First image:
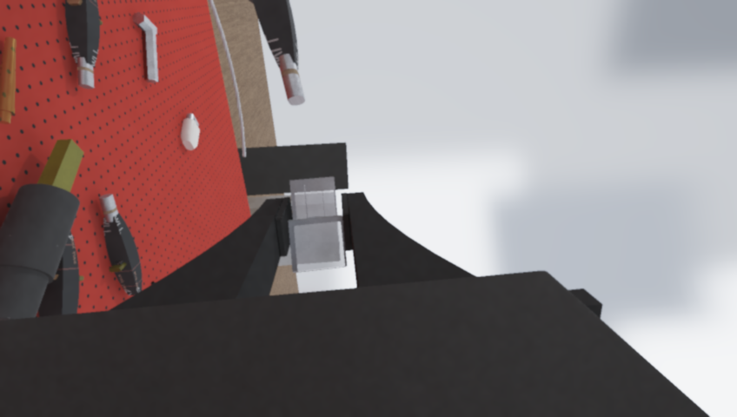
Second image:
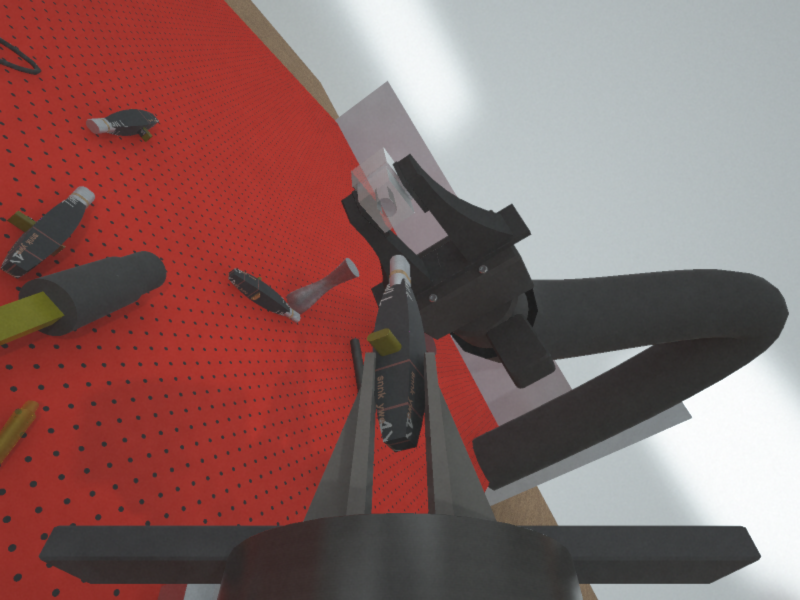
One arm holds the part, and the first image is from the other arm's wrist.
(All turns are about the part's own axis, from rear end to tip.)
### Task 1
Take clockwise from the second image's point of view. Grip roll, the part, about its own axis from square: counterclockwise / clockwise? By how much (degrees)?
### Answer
counterclockwise, 27°
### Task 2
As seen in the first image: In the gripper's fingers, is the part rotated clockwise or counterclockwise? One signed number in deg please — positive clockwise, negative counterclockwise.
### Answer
27
